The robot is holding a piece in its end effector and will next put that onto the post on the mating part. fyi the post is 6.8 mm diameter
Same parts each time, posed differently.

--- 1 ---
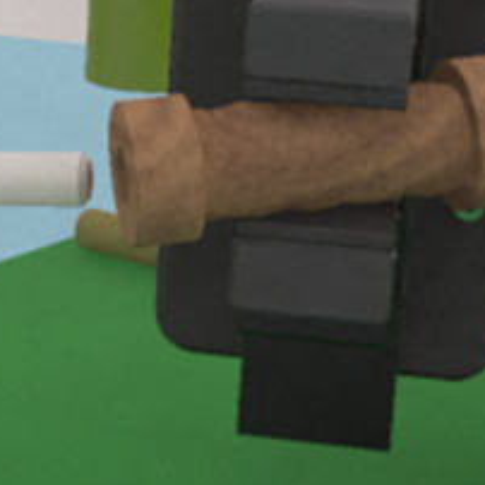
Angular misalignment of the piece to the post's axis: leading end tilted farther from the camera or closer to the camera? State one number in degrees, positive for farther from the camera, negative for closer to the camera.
-19
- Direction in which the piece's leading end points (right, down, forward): [-0.98, 0.11, -0.17]
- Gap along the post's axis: 4.5 mm

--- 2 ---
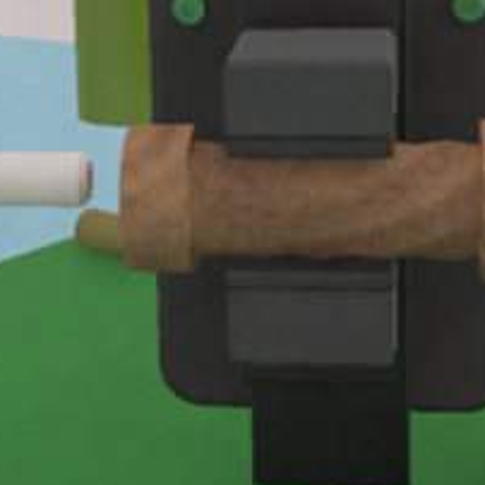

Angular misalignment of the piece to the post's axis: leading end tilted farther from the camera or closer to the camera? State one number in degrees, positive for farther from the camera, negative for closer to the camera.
0
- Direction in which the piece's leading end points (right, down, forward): [-0.99, 0.00, 0.16]
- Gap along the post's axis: 5.0 mm

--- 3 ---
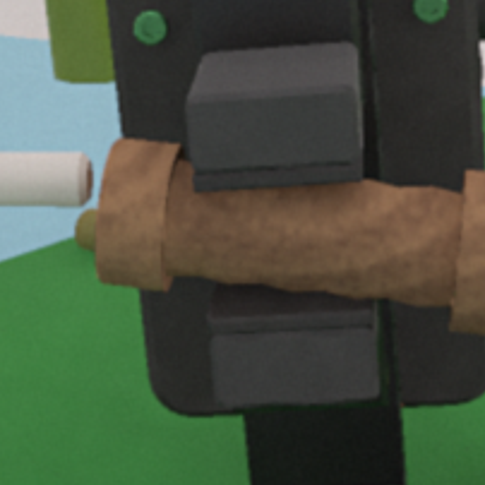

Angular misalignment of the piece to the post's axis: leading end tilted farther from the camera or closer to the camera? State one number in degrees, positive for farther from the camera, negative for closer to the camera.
0
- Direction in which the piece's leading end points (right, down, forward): [-0.98, -0.10, 0.17]
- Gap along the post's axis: 2.5 mm

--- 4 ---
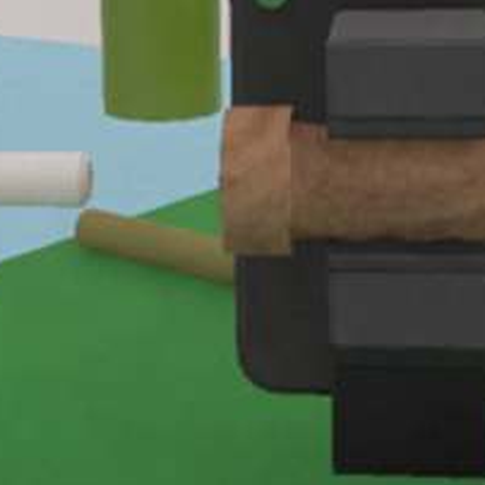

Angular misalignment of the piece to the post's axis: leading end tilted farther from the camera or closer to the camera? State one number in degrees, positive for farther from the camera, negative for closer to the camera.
0
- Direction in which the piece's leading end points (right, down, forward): [-0.99, 0.00, 0.16]
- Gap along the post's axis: 17.1 mm

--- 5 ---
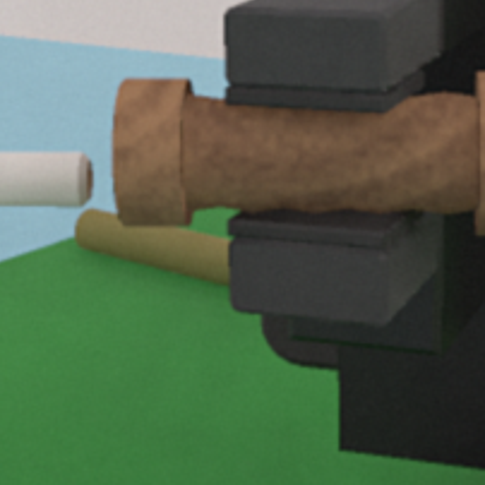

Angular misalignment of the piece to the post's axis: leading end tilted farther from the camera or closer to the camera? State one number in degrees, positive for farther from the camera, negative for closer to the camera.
0
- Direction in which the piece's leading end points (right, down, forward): [-0.99, 0.00, 0.16]
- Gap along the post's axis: 4.5 mm

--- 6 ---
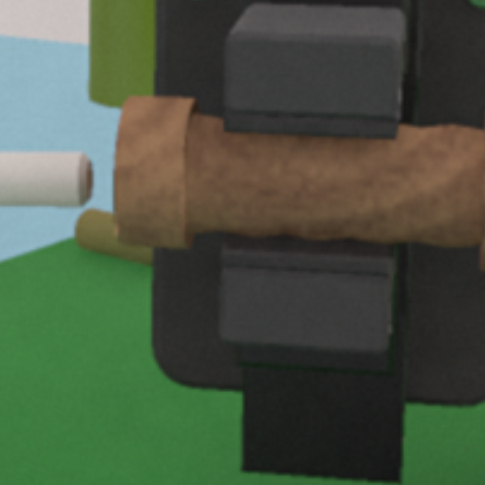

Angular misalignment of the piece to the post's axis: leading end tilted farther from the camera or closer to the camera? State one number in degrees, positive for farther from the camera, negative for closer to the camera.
0
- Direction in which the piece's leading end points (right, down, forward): [-0.98, -0.04, 0.17]
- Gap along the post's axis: 5.3 mm

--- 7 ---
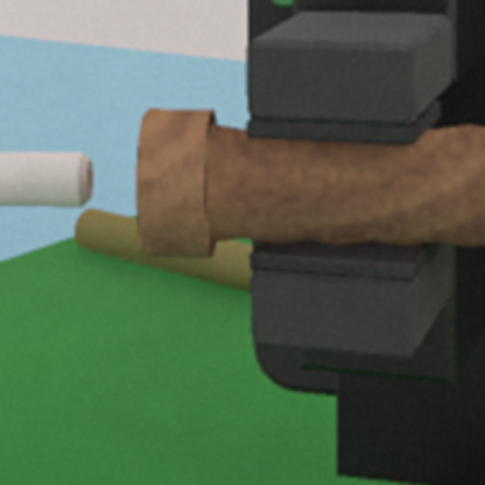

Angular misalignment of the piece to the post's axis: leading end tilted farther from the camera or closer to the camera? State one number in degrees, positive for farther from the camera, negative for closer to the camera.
0
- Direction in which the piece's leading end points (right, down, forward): [-0.99, 0.00, 0.16]
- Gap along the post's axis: 7.4 mm

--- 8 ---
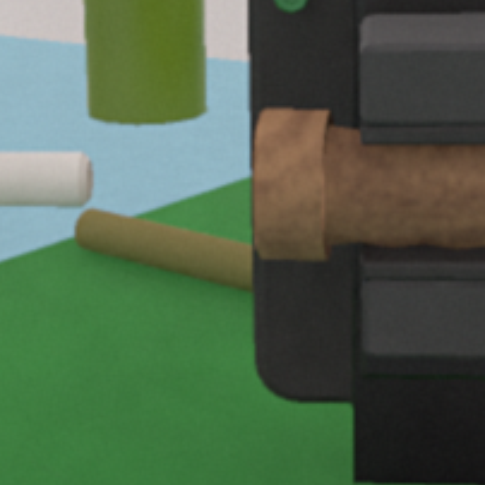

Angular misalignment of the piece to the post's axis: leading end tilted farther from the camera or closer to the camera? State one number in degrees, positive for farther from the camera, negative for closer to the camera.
3
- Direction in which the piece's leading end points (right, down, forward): [-0.98, -0.01, 0.21]
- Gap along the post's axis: 21.6 mm
